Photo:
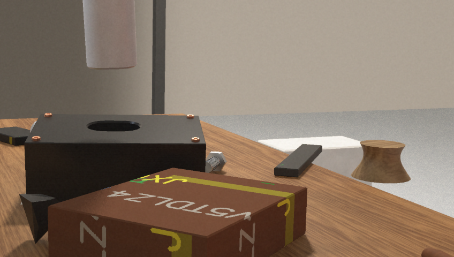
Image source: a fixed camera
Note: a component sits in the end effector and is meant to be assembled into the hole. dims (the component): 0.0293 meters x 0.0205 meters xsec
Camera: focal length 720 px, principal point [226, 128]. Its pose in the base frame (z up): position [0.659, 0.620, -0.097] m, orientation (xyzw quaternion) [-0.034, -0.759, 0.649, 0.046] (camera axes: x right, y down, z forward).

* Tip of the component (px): [112, 66]
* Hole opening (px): [113, 125]
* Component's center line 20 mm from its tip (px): [110, 32]
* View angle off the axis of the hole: 74 deg
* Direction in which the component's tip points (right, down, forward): [0.01, 0.96, 0.27]
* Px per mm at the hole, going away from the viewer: 0.5
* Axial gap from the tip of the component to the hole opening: 33.4 mm
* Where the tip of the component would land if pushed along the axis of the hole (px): [112, 121]
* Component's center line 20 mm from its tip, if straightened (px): [112, 32]
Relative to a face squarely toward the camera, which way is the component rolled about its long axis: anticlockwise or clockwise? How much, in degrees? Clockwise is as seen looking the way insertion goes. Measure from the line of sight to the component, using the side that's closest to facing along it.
Clockwise, 4 deg
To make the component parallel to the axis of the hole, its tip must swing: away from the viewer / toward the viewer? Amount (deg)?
Away, 1 deg
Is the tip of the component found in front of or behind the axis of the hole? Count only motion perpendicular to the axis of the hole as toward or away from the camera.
Behind
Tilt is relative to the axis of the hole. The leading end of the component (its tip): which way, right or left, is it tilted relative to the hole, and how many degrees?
Right, 3°
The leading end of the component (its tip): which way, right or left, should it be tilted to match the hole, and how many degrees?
Left, 3°
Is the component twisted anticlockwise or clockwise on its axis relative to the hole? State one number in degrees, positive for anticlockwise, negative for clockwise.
-1
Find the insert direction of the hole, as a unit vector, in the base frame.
[0.00, -0.12, -0.99]
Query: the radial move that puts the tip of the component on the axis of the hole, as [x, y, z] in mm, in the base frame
[-1.4, 10.0, -1.2]
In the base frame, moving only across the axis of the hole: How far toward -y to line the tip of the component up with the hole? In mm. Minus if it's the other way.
-10.0
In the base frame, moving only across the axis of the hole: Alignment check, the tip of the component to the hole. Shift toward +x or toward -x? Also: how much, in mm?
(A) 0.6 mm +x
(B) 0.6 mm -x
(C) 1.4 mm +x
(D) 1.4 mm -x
D
